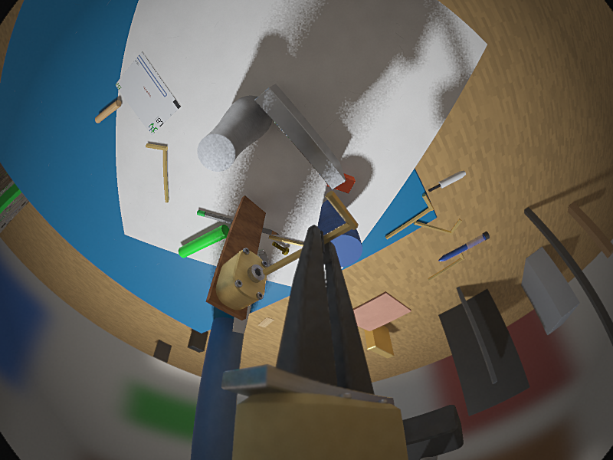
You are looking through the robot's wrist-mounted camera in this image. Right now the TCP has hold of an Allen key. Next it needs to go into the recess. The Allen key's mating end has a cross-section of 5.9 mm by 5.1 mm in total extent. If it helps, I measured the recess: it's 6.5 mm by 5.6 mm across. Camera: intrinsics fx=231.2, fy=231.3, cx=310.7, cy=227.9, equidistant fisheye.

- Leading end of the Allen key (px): (264, 272)
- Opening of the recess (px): (258, 272)
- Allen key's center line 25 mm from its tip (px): (289, 259)
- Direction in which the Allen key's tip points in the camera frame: [-0.81, 0.48, 0.35]
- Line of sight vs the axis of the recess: 49.7°
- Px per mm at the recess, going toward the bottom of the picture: 1.3
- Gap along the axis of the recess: 3.3 mm
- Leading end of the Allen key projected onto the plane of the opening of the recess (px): (262, 274)
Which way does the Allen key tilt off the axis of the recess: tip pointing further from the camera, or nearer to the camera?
Nearer
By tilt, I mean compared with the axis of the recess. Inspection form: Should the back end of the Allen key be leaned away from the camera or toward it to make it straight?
The back end should be leaned 3.1° toward the camera.
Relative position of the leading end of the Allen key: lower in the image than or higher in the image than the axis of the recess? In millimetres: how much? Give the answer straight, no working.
3.0 mm lower
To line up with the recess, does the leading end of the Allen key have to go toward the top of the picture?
Yes
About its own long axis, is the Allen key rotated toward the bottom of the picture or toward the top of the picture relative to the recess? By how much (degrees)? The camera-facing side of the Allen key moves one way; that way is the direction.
Can't tell exactly from this view: somewhere between 28.0° up and 20.0° down. I'd look again from closer, or from another side.
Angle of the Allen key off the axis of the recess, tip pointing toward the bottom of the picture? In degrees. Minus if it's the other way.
-3.0
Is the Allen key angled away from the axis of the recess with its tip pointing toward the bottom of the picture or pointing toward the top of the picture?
Up
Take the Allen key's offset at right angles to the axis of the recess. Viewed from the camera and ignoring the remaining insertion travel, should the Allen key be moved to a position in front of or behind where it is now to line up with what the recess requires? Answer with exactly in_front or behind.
in_front
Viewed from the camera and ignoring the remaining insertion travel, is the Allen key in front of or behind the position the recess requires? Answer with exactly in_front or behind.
behind
